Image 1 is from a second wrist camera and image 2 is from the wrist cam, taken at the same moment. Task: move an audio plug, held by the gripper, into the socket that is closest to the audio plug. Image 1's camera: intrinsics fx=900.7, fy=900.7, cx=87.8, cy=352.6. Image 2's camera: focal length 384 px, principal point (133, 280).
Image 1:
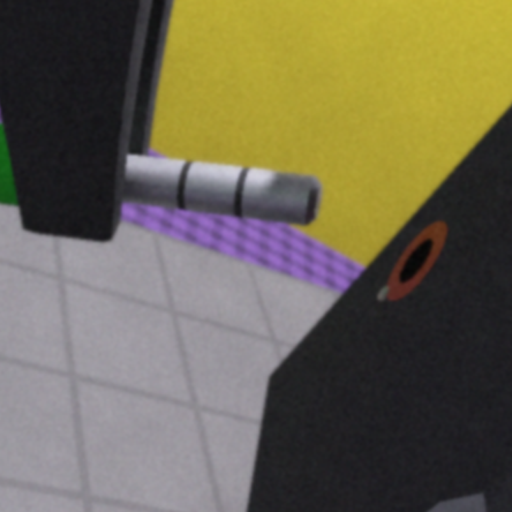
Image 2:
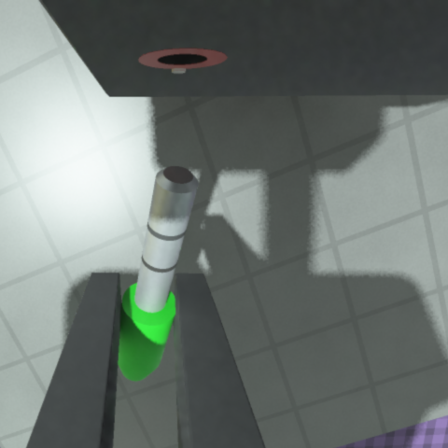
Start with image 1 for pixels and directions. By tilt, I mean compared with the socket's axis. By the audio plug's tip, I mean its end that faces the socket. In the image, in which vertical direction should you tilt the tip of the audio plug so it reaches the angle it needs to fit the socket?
Down
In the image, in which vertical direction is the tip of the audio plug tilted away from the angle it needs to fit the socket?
Up
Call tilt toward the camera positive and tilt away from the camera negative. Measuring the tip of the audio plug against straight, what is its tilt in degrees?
+20°
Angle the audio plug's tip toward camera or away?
away
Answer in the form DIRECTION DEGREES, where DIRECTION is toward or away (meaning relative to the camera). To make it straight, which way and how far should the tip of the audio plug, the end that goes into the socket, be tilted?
away 20
